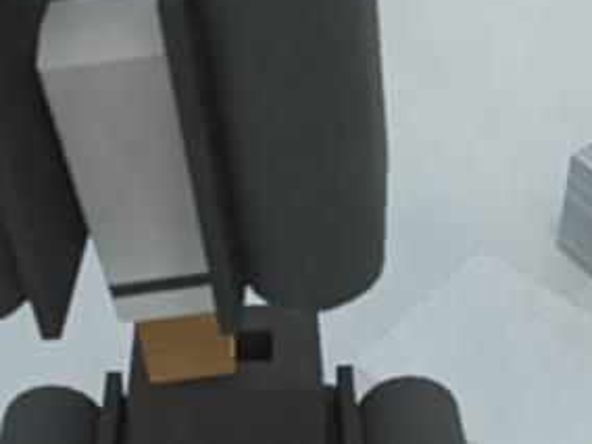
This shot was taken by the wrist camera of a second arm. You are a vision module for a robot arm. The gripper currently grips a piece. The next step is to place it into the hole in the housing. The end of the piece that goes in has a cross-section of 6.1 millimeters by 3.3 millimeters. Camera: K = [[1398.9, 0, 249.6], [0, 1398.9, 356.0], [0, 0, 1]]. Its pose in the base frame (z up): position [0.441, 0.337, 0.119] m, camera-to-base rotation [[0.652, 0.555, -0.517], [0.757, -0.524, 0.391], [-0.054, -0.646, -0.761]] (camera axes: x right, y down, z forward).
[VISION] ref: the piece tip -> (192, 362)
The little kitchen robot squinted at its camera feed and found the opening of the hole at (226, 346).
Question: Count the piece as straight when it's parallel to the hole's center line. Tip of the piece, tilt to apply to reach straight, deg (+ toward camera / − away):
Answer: 9°

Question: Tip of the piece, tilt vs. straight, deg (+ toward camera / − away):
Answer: -9°

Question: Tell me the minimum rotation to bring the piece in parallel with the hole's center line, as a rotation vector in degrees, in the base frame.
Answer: [-10, -3, -1]

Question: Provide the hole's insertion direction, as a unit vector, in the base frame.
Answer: [0.18, -0.19, -0.96]

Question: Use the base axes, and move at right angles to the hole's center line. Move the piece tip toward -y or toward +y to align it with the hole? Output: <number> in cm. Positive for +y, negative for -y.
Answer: 0.36

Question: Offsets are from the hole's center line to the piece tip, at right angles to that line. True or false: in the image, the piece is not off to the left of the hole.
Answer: False

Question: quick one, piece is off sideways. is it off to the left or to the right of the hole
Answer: to the left

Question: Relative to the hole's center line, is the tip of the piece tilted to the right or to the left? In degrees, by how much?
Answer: 6° right

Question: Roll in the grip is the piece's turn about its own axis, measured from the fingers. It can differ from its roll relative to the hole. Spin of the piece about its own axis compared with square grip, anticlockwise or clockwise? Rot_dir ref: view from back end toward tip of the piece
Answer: Anticlockwise

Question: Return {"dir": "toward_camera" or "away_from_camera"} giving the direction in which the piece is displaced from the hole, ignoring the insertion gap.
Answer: {"dir": "toward_camera"}

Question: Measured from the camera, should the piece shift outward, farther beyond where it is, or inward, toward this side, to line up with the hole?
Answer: Outward

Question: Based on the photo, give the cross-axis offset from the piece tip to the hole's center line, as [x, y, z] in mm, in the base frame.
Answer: [-0.7, 3.6, -0.9]
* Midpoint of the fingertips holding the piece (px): (162, 238)
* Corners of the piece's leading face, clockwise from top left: (150, 352), (233, 341), (235, 372), (151, 384)
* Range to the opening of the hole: 10.3 cm
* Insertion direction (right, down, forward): [0.02, 0.82, 0.57]
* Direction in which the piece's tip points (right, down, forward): [0.13, 0.72, 0.68]
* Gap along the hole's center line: 0.07 cm
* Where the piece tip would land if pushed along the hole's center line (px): (193, 370)
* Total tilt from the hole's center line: 11°
